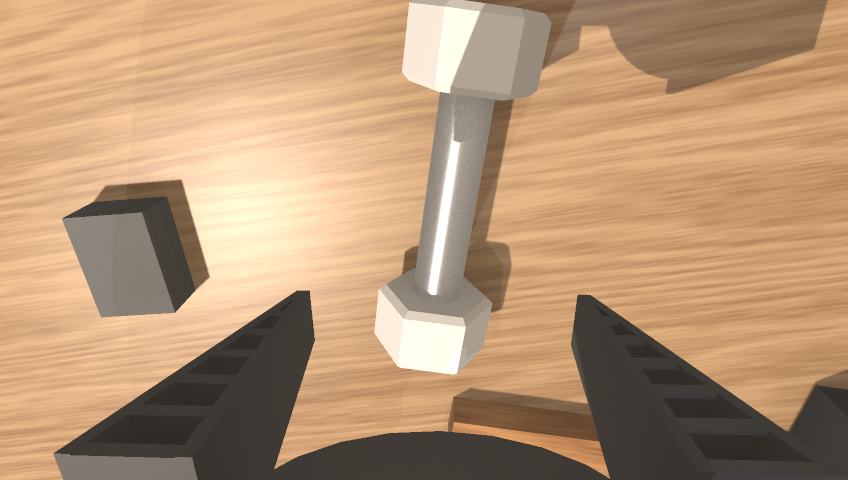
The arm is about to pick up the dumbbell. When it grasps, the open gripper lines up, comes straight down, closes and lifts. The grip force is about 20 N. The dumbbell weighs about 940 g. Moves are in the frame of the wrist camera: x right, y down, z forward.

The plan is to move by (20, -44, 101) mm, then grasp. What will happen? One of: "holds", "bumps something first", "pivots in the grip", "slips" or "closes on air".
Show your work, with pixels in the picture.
Open fingertips: (399, 194) and (553, 195)
Their height above the table: 18 mm
Way in: clear.
The fingers overlap it by 19 mm from their tips.
Width at the pads: 24 mm
Once gripped, the pads press on it head-on.
Weight: about 940 g
Center of mass: (451, 198), 1 mm horizontally from the middle of where it's gripped
The pads can hold that.
Answer: holds

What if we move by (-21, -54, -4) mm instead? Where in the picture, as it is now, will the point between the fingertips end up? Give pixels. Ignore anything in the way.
(366, 122)

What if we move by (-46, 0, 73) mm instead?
(328, 291)

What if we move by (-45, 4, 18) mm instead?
(296, 322)

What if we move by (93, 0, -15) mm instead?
(809, 327)

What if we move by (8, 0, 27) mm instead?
(463, 305)

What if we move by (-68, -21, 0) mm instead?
(201, 244)

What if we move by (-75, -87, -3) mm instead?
(172, 4)

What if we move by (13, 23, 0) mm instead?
(489, 398)
